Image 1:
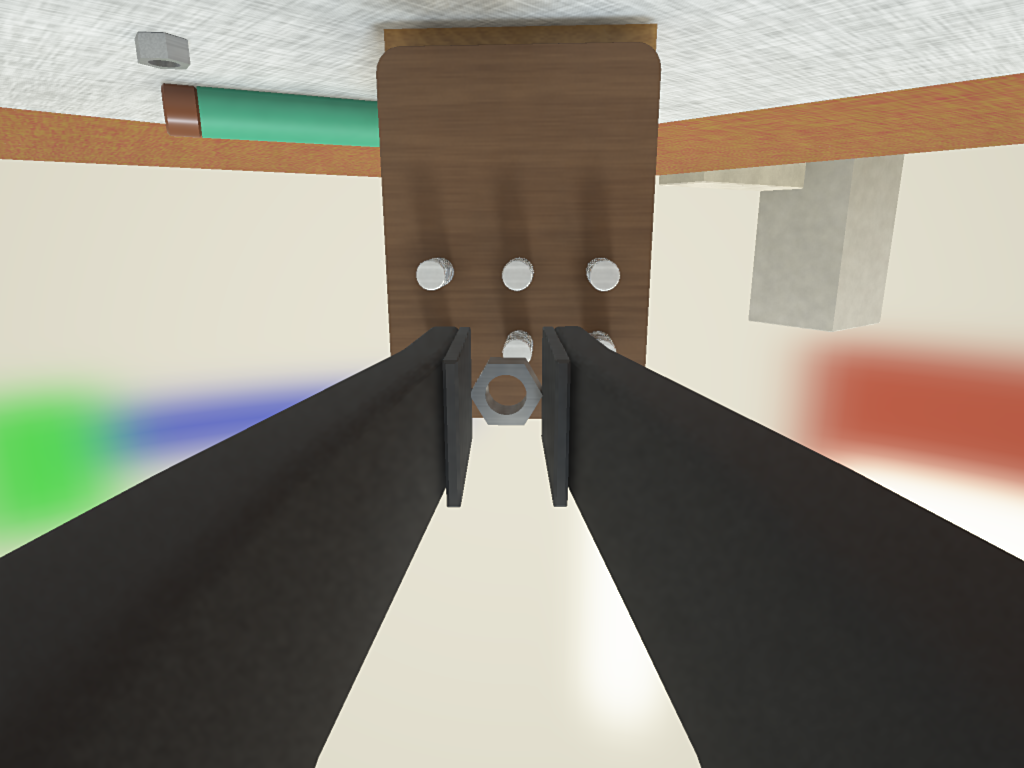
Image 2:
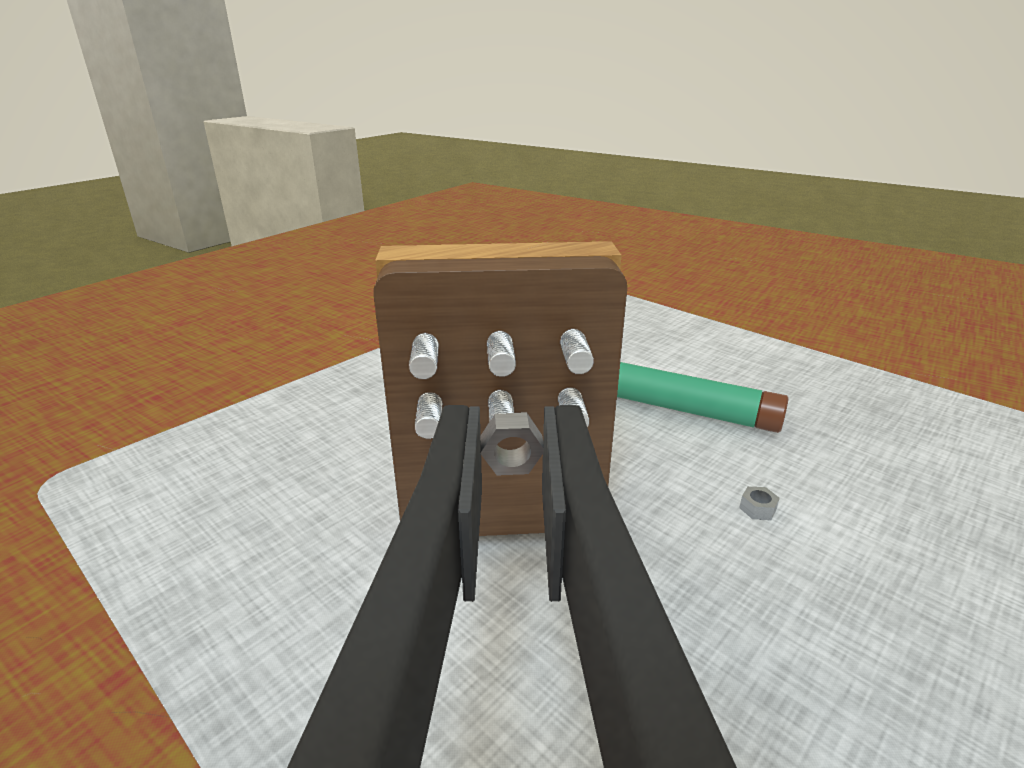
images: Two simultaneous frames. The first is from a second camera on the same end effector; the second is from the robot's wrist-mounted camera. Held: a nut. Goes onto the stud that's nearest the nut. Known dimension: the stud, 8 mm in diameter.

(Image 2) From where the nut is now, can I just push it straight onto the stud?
Yes. It's lined up and straight, so guide it straight on.
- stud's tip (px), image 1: (517, 353)
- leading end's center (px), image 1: (508, 386)
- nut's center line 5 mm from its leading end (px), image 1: (506, 392)
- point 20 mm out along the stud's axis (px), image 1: (512, 370)
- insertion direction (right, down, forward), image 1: [0.06, -0.25, 0.97]
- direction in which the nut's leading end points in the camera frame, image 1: [0.06, -0.25, 0.97]
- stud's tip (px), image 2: (502, 365)
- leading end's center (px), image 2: (510, 435)
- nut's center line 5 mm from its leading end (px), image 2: (512, 447)
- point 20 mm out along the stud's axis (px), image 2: (506, 400)
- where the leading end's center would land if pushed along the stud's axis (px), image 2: (502, 365)
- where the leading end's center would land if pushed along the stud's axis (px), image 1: (516, 353)
